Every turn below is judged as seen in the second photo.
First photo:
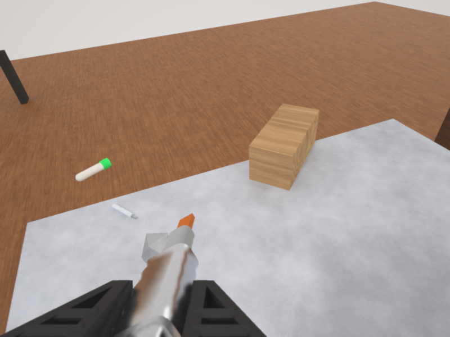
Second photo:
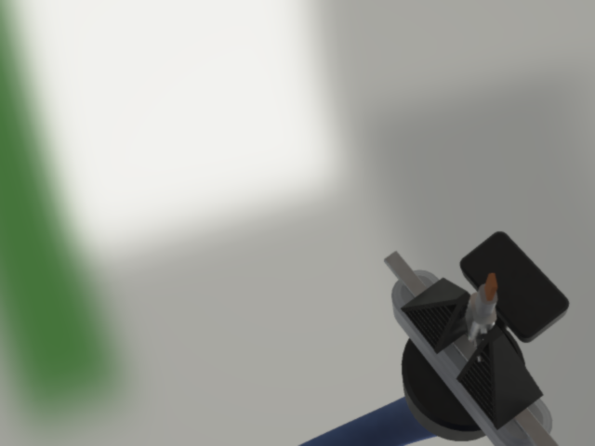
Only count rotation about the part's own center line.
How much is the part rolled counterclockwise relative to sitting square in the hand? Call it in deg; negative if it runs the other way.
-30
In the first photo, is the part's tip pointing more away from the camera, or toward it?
Away
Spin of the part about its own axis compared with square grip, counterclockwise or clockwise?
Clockwise
